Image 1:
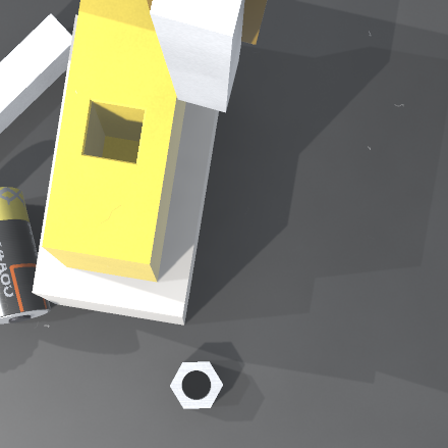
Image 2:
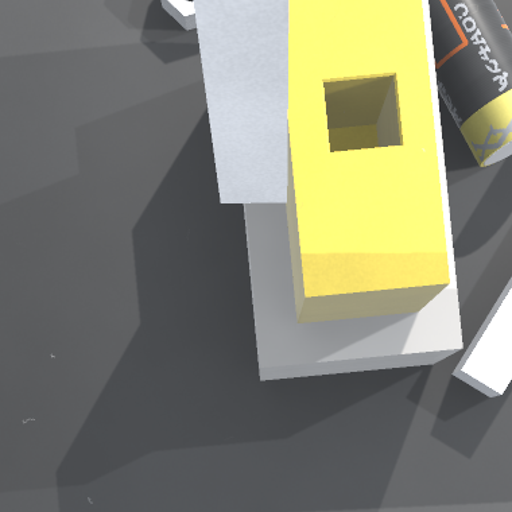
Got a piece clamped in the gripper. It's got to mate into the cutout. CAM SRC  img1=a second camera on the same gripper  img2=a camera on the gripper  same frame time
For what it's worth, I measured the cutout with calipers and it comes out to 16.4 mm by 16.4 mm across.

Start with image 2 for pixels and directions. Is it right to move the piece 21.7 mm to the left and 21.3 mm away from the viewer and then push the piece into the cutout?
No. That move goes the wrong way. Swing the piece's upper end 3 deg to the right and 12 deg toward the viewer, pivoting on its tip. Roll it 5 deg anticlockwise, as seen from its upper end. Move the piece 21.7 mm to the right and 21.3 mm away from the viewer. Then push it straight in.
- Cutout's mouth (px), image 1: (114, 131)
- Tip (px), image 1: (208, 80)
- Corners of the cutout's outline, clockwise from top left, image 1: (91, 100), (144, 109), (136, 162), (83, 153)
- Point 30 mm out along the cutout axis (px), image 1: (101, 93)
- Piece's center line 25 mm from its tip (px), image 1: (207, 62)
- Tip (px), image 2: (254, 172)
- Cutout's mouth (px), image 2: (362, 112)
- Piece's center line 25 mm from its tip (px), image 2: (250, 107)
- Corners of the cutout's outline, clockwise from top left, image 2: (323, 81), (394, 74), (401, 144), (330, 151)
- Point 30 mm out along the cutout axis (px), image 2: (378, 58)
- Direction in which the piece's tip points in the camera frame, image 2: [0.05, 0.23, 0.97]
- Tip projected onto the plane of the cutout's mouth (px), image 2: (254, 188)
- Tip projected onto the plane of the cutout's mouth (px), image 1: (207, 96)
